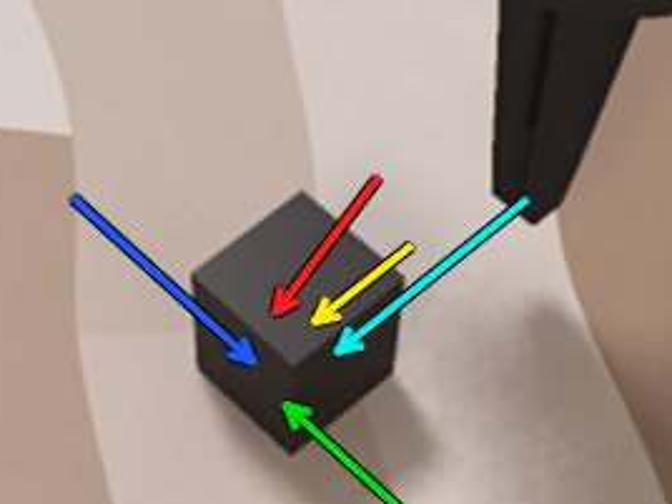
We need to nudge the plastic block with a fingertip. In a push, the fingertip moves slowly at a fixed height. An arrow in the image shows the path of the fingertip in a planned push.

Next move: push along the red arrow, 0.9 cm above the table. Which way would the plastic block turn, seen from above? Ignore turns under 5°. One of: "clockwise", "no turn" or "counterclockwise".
counterclockwise
